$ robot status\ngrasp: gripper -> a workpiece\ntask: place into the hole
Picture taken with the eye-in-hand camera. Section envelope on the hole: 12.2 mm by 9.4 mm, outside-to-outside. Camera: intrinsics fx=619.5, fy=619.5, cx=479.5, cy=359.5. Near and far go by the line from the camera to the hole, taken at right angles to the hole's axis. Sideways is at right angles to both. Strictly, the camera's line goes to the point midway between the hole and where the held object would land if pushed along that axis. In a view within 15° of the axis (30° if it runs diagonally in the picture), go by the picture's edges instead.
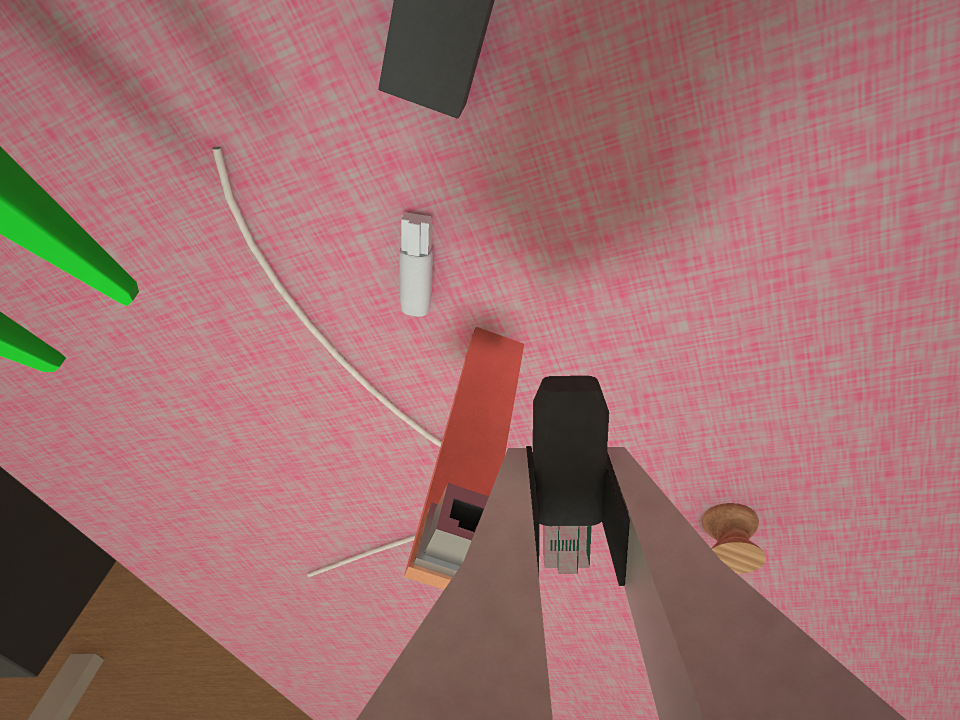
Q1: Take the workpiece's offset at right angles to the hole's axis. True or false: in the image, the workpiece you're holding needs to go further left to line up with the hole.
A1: True
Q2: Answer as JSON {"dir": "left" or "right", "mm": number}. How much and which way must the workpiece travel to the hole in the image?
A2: {"dir": "left", "mm": 29.8}
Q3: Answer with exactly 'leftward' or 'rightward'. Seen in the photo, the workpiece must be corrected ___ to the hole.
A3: leftward
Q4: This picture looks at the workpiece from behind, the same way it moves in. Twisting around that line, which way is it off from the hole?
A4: Counterclockwise.
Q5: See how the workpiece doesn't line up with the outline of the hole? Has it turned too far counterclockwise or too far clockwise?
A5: counterclockwise
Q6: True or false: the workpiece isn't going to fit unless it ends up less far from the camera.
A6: False
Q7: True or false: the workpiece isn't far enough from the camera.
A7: True
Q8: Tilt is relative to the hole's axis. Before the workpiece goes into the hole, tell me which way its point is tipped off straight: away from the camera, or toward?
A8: Toward
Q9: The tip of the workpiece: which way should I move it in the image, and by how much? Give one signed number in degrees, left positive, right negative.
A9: 27°
